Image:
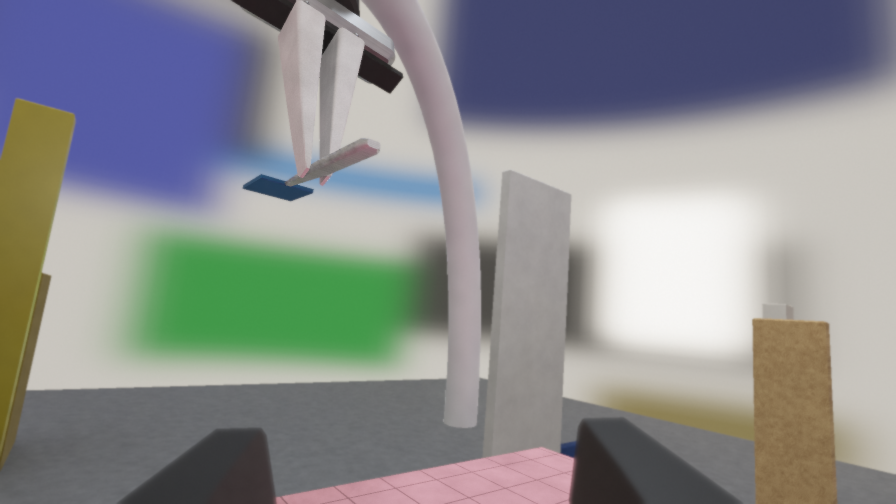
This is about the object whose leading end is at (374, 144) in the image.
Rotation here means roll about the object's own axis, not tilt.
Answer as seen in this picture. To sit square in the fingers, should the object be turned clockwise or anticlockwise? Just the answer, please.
clockwise
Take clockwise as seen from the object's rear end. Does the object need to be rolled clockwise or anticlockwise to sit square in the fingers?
anticlockwise
